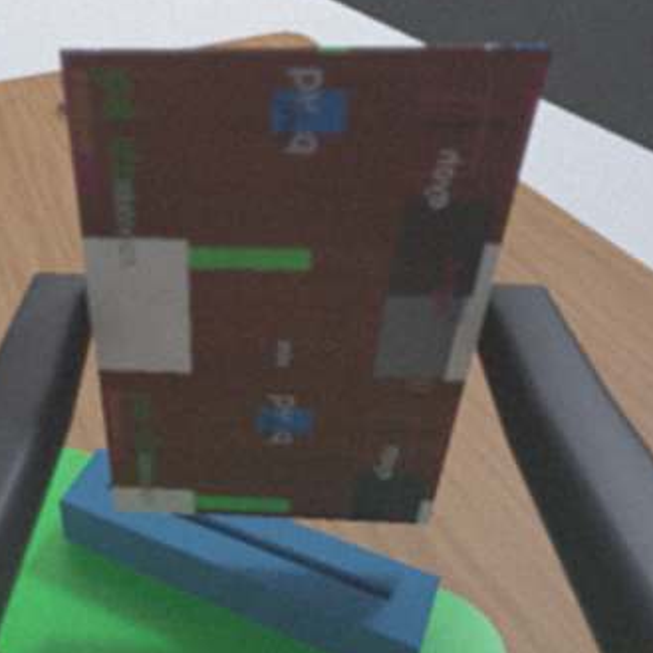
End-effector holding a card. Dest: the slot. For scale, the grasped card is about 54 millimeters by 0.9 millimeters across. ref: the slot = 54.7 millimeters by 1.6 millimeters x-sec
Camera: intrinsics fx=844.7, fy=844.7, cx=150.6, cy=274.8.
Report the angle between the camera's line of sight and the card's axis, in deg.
36 degrees
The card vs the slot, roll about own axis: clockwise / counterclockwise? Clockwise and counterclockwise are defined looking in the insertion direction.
Counterclockwise
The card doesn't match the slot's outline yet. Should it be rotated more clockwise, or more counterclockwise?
It should be rotated more clockwise.
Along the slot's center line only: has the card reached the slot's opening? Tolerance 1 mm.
No
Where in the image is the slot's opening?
(239, 535)
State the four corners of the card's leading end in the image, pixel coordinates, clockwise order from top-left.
(122, 507), (419, 521), (419, 525), (122, 511)
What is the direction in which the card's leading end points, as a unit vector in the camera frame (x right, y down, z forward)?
[0.05, 0.78, 0.62]
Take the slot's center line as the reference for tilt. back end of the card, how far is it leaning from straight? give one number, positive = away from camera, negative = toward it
-2°
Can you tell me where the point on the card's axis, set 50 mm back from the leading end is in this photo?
(282, 296)
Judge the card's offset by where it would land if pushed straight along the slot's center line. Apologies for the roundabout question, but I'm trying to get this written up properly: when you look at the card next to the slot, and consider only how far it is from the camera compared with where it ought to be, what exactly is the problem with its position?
It's too close to the camera
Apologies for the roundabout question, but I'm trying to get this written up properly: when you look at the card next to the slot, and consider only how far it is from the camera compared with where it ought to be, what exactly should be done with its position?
Move it farther from the camera
